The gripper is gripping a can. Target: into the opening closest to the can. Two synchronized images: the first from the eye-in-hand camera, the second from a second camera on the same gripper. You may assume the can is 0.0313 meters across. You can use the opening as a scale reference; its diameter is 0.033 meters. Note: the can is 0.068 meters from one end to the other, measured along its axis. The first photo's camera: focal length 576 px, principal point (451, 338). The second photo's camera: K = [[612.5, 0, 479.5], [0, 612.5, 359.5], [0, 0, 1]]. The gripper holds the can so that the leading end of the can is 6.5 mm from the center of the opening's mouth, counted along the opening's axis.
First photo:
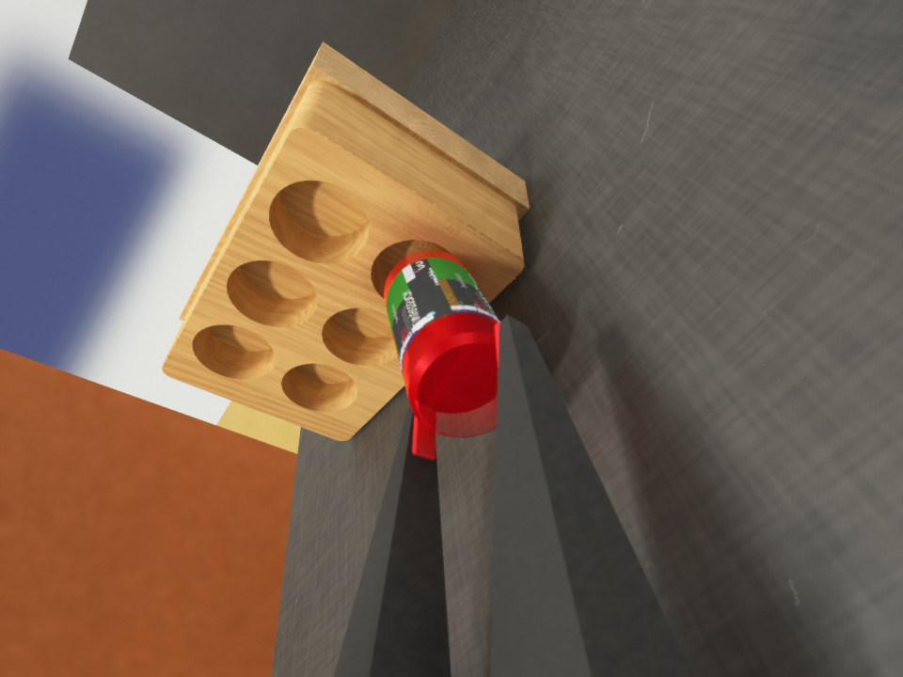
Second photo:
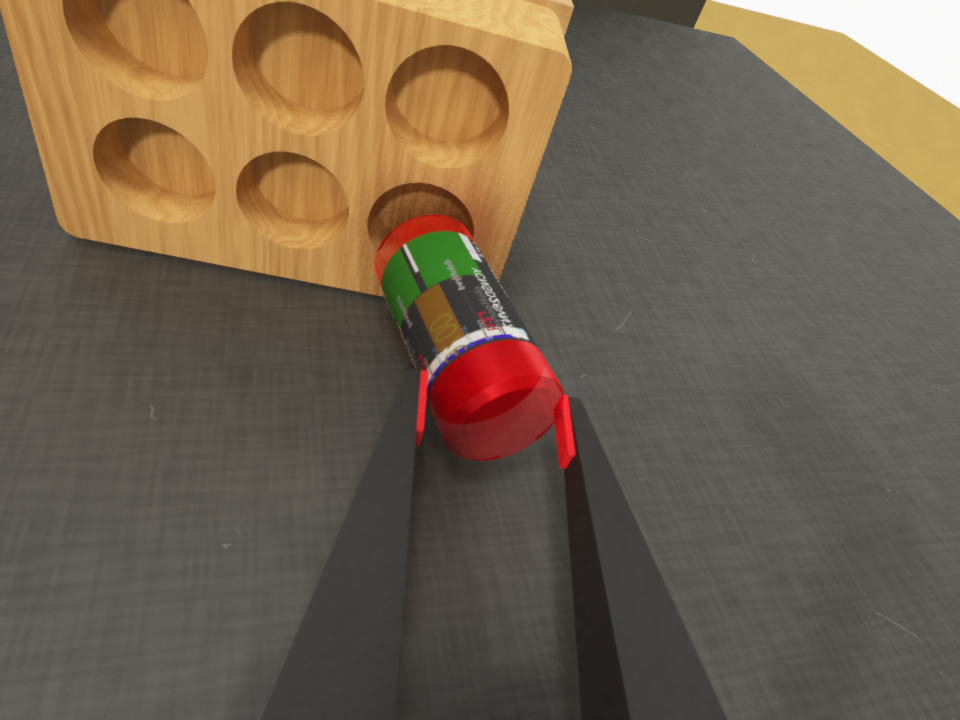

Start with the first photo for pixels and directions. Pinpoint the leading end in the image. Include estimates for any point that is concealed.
(427, 290)

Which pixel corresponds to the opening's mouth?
(416, 277)

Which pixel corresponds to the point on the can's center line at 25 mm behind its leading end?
(440, 320)

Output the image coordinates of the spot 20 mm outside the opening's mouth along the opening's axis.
(414, 315)

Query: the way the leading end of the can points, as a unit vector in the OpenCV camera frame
[-0.20, -0.44, 0.87]

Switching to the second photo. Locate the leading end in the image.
(422, 254)

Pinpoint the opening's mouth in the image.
(420, 230)

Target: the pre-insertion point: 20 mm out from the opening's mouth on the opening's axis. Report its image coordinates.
(416, 270)

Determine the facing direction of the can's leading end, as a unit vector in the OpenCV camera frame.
[-0.36, -0.71, 0.60]

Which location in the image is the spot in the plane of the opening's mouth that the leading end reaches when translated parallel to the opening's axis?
(423, 242)

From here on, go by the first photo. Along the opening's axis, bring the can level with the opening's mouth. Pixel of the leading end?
(428, 279)

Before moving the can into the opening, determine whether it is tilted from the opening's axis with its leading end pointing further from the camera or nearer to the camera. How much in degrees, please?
further, 19.3°

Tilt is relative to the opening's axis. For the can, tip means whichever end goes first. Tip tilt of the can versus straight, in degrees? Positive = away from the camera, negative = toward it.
+19.3°

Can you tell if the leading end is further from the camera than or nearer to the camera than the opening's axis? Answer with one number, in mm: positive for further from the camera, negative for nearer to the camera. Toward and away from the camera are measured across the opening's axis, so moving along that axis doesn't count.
0.5

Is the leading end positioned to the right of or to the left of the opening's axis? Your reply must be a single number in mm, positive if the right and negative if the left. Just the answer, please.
4.2

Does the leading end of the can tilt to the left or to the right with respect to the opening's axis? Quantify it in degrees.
left, 9.9°

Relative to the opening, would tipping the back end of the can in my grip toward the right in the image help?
No

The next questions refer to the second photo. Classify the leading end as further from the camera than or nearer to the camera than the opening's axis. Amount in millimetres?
further, 4.0 mm
